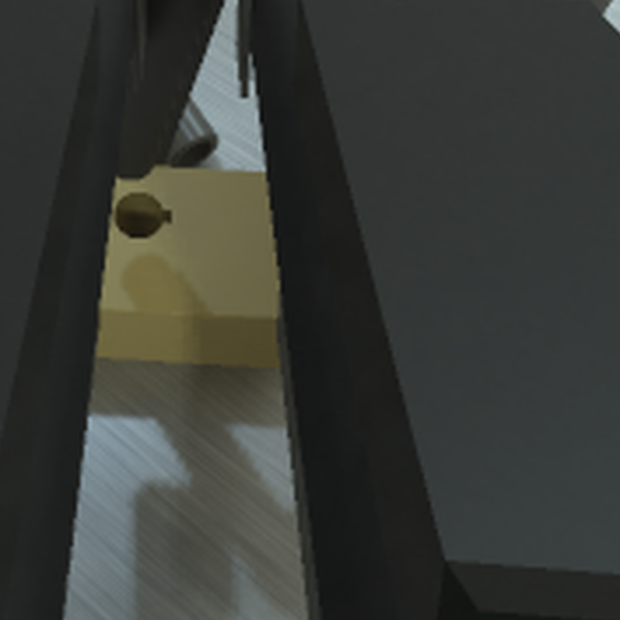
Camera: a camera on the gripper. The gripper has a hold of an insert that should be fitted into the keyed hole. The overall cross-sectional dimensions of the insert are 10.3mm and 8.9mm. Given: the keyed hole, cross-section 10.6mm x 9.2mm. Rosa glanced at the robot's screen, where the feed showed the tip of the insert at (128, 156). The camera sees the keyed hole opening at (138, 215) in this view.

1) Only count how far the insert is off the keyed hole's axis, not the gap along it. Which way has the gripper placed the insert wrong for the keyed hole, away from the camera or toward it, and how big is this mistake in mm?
Toward the camera, 1.2 mm.
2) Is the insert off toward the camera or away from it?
toward
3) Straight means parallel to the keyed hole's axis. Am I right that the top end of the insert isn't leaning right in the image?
No
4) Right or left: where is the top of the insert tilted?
right
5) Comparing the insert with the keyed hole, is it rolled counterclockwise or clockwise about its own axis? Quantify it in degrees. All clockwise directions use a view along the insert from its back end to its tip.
0 degrees
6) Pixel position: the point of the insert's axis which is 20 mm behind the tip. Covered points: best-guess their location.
(148, 92)
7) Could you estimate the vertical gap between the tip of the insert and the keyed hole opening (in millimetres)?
24.4
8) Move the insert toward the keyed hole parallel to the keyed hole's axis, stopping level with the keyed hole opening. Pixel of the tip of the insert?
(131, 221)
